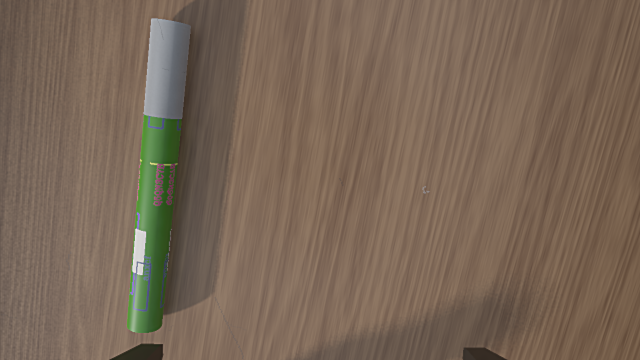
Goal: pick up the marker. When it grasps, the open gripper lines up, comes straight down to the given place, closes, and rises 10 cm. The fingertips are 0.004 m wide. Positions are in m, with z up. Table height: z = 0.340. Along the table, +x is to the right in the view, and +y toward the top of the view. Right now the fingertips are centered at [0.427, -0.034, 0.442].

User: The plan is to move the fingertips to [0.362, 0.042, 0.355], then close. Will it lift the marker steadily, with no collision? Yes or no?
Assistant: No

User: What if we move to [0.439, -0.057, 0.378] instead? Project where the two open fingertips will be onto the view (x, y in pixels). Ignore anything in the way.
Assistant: [247, 319] and [441, 321]

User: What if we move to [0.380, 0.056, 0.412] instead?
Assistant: [18, 15] and [290, 20]
